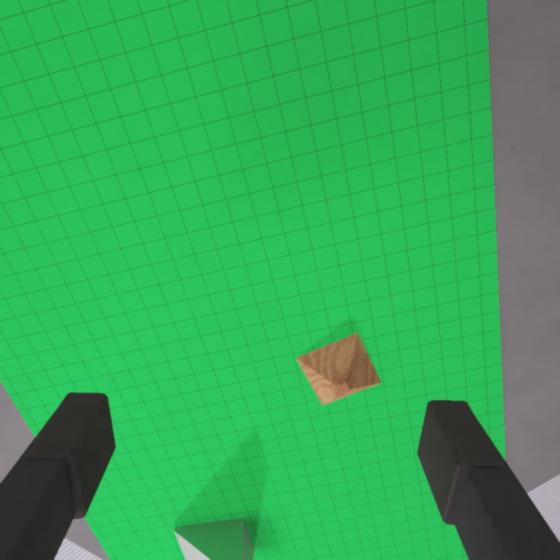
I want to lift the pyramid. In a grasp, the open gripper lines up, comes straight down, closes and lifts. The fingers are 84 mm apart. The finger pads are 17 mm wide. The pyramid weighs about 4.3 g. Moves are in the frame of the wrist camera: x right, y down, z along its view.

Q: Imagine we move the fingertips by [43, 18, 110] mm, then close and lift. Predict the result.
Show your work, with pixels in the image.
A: Open fingertips: [276, 386] and [435, 390]
Their height above the table: 8 mm
Way in: clear.
The fingers overlap it by 7 mm from their tips.
They meet a corner or a slope.
That's too steep for friction to hold.
Answer: It slips out of the fingers as they lift.
